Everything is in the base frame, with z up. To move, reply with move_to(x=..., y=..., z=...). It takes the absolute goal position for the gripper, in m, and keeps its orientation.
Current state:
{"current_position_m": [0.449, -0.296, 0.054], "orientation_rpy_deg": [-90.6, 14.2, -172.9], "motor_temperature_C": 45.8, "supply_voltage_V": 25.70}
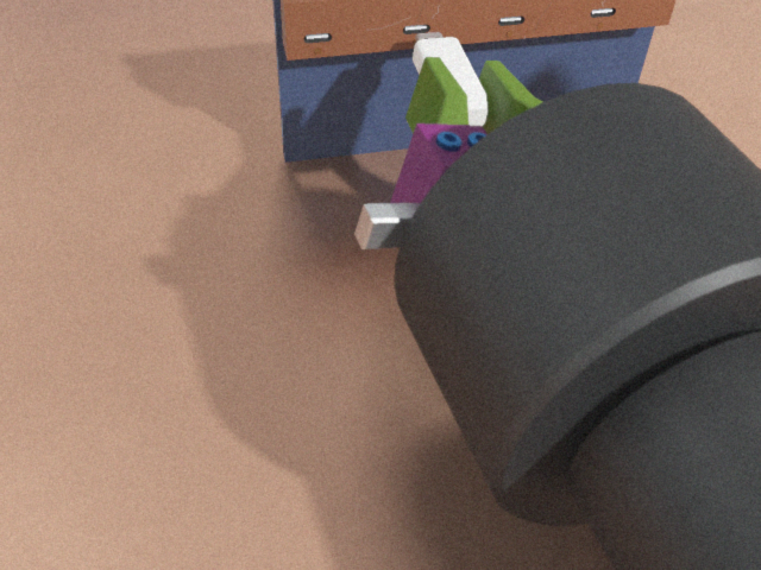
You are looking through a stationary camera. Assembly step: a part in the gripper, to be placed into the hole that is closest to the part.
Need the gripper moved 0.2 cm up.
move_to(x=0.449, y=-0.296, z=0.056)
